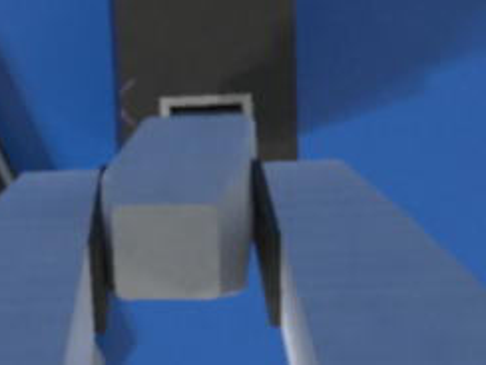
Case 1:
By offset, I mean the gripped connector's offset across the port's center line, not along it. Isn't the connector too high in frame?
Yes

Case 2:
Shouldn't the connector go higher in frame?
No

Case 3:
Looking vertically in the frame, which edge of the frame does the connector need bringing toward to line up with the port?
The bottom edge

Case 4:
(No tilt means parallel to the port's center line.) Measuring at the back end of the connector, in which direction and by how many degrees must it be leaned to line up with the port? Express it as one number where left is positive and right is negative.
-6°

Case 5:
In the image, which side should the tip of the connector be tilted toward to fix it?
Left

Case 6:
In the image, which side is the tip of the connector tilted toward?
Right
